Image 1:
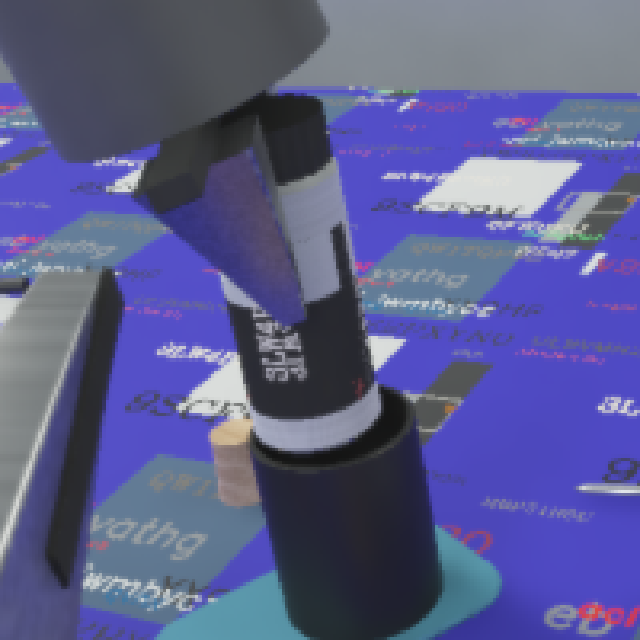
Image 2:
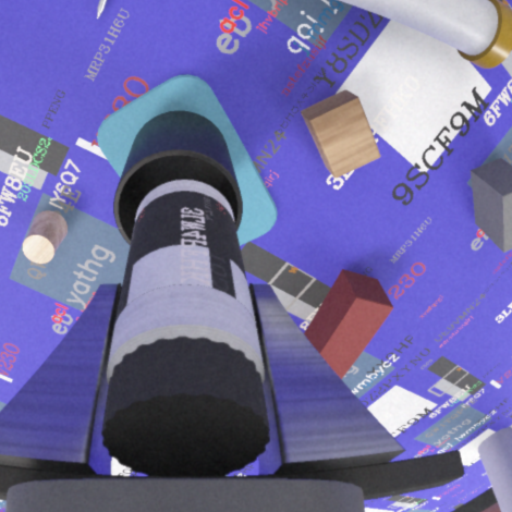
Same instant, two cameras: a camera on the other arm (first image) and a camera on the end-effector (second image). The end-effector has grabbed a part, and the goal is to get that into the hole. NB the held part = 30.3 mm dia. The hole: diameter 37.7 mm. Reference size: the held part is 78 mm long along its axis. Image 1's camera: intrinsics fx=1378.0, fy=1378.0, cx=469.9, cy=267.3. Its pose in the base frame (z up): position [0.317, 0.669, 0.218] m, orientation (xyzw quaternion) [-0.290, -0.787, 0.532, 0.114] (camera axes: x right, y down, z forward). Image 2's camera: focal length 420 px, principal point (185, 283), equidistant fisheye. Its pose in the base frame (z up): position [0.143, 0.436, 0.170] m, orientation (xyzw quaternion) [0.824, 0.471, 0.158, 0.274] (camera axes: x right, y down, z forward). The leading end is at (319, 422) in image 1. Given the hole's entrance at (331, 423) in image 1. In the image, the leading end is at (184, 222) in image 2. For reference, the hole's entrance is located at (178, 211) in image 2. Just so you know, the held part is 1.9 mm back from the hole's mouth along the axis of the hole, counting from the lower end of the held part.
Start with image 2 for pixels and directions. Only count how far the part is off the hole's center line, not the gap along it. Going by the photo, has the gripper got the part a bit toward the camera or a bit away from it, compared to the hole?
A bit away from the camera, 2.6 mm.
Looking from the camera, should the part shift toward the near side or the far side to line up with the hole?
Near side
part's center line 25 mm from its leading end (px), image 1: (300, 329)
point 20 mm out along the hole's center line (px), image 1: (316, 350)
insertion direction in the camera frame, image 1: [0.13, 0.90, 0.41]
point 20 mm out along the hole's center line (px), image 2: (177, 245)
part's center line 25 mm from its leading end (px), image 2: (184, 267)
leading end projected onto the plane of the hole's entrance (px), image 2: (184, 219)
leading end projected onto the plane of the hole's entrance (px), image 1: (320, 429)
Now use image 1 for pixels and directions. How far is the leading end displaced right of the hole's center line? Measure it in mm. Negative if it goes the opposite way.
-2.8
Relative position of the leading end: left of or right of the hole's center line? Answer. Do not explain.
left
